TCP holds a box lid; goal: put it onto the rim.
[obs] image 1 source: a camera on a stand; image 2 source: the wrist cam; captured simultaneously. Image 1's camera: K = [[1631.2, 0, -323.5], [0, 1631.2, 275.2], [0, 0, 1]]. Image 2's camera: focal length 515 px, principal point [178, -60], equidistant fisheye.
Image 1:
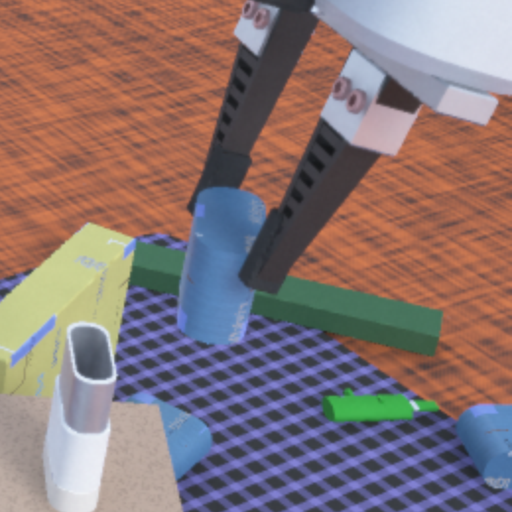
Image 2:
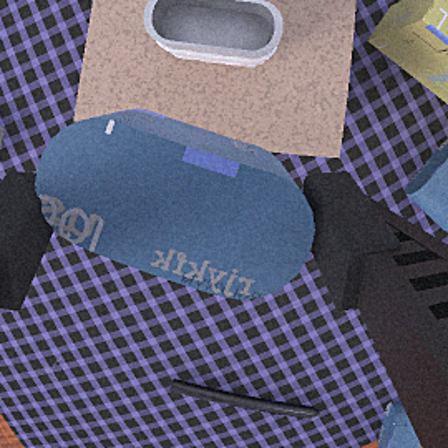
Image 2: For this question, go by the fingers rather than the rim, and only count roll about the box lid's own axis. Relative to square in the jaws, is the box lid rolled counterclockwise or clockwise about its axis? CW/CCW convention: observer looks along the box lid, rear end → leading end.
Clockwise
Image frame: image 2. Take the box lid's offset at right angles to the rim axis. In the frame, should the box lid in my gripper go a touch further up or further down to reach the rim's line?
up
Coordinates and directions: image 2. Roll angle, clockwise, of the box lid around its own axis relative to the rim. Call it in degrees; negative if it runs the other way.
11
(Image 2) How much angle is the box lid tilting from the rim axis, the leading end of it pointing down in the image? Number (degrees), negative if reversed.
0
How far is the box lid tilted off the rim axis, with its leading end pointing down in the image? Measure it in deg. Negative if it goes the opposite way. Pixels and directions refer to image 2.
0
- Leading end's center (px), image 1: [211, 308]
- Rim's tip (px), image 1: [91, 352]
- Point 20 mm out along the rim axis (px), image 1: [103, 288]
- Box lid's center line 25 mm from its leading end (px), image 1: [229, 224]
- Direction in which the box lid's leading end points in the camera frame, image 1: [-0.01, 0.85, 0.53]
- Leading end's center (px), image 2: [188, 174]
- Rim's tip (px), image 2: [212, 21]
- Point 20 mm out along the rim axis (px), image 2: [207, 6]
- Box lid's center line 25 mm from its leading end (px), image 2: [172, 210]
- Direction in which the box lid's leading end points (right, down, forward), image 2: [0.09, 0.27, 0.96]
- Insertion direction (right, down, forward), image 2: [0.11, 0.28, 0.96]
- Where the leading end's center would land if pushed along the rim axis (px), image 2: [195, 161]
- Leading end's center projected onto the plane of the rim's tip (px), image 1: [200, 358]
